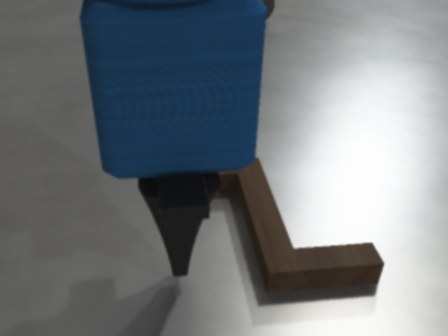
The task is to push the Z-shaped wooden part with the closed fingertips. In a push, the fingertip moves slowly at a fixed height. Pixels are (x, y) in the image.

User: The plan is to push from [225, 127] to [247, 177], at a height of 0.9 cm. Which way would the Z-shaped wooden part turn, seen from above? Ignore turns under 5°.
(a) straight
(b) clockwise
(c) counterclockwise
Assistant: a
